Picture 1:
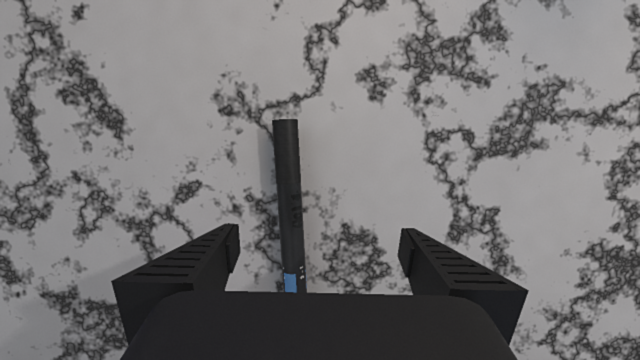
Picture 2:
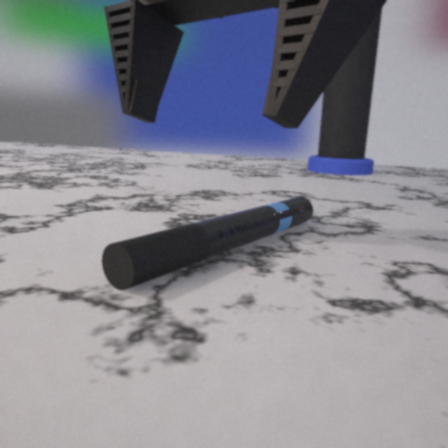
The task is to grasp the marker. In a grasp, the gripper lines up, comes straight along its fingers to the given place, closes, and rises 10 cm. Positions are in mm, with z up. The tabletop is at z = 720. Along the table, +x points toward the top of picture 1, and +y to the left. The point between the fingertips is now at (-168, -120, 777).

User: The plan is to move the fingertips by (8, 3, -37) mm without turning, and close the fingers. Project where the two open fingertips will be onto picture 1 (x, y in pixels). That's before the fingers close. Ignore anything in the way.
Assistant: (248, 206) and (378, 209)

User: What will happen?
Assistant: The fingers miss it, and close on air.
